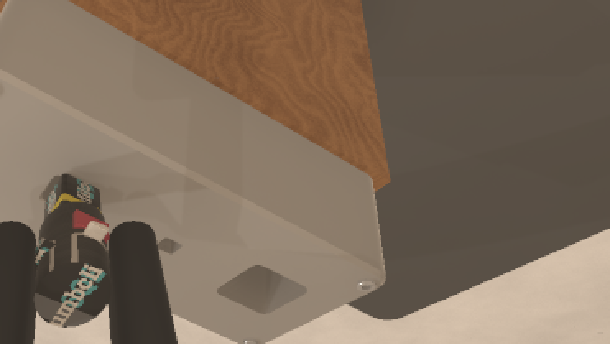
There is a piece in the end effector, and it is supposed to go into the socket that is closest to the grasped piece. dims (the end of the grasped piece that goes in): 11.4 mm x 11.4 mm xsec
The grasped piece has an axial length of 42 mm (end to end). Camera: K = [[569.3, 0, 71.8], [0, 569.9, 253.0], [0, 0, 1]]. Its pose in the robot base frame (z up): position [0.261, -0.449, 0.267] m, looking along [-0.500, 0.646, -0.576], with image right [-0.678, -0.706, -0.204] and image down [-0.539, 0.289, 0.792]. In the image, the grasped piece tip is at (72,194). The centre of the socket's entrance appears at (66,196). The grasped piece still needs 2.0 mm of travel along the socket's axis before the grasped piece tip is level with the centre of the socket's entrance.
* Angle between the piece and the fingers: 0 degrees
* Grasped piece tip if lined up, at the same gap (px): (65,202)
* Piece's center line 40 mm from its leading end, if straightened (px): (36,322)
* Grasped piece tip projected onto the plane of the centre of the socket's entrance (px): (73,188)
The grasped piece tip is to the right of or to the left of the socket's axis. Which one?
Right
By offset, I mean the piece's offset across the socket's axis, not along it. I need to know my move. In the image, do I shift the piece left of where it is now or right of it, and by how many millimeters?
Left of it, 1 mm
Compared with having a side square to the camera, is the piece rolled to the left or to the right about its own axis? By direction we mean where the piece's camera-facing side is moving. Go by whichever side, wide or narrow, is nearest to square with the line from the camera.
Right
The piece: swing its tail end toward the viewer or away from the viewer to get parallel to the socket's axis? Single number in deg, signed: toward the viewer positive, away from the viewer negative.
-19
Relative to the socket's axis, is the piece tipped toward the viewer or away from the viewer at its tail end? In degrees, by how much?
Toward, 19 degrees
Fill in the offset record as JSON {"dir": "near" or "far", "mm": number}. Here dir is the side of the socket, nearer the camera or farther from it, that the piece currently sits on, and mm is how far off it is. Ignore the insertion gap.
{"dir": "near", "mm": 4}
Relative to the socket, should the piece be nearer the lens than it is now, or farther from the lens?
Farther
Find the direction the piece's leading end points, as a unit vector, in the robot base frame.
[-0.08, 0.35, -0.93]
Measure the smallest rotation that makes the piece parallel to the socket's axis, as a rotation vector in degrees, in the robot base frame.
[-20, -5, 0]
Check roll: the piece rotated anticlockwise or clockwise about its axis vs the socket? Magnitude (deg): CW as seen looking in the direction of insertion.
Clockwise, 1 degree
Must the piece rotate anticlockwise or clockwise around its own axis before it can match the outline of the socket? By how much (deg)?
Anticlockwise, 1 degree
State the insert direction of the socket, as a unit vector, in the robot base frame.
[0.00, 0.00, -1.00]
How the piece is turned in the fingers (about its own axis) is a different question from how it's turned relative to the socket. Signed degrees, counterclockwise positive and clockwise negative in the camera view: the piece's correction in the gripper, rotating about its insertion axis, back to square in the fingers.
29°
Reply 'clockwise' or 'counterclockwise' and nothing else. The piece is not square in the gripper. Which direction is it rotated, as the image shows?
clockwise
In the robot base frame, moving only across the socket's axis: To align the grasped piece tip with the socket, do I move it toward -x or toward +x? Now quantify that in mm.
-x, 1 mm
